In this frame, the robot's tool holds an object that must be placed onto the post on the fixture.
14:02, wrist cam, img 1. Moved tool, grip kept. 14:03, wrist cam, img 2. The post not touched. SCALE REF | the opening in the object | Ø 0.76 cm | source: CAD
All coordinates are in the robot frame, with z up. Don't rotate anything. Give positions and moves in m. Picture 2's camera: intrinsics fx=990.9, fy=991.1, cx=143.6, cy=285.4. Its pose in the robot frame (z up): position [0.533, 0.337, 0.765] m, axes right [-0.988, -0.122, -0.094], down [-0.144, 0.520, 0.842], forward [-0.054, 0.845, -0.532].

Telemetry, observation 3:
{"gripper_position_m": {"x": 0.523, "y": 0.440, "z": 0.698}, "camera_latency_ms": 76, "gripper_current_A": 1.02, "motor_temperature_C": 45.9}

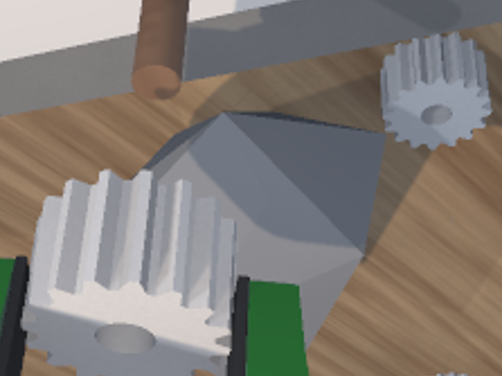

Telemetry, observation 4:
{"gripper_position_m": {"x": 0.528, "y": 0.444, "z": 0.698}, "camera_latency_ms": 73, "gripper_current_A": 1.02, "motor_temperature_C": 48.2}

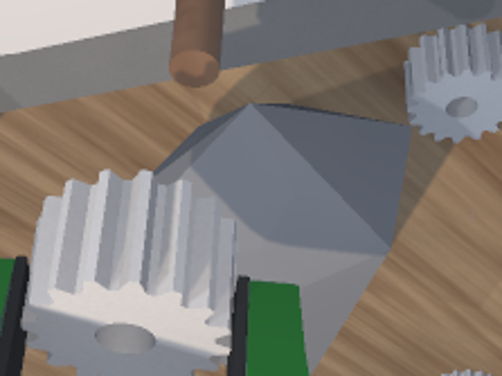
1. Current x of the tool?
0.528
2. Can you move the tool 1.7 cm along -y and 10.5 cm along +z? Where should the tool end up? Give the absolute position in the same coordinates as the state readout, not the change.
{"x": 0.528, "y": 0.427, "z": 0.803}
